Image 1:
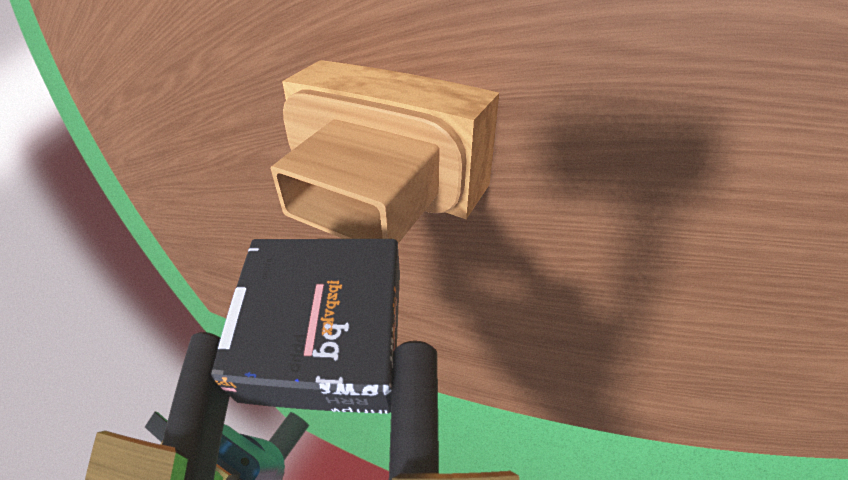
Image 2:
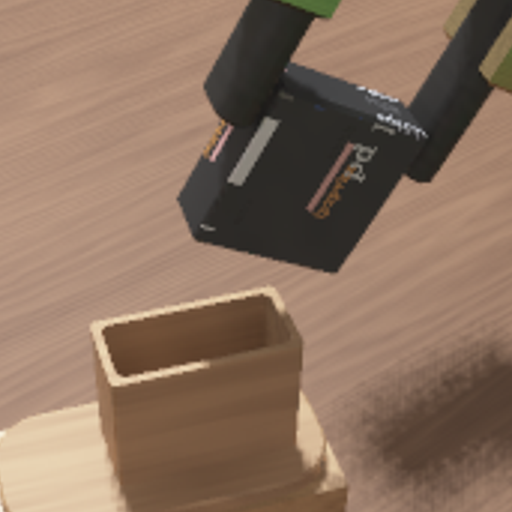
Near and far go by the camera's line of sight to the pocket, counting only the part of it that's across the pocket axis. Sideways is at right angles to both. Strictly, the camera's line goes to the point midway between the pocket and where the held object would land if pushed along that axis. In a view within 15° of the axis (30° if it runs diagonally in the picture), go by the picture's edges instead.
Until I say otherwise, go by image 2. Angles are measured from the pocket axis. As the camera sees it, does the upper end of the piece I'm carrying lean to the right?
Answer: Yes

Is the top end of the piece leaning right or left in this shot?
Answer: Right.

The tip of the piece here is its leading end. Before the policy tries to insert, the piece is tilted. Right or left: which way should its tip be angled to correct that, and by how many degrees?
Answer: Right, 27 degrees

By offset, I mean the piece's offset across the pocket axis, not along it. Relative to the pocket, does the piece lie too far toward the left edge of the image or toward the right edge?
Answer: It lies too far toward the right edge.

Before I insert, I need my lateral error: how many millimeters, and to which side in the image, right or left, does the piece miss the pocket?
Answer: 11.3 mm, right

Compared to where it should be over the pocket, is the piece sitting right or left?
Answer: right

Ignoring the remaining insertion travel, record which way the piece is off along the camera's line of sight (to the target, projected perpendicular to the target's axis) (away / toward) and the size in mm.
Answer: Away, 8.3 mm

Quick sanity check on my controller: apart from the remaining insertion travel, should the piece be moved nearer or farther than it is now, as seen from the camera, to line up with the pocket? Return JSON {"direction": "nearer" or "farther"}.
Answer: {"direction": "nearer"}

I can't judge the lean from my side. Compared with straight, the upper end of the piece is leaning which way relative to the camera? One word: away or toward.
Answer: away

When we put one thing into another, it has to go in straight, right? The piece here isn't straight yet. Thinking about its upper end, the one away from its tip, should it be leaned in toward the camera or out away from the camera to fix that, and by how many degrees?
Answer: In toward the camera, 6 degrees.
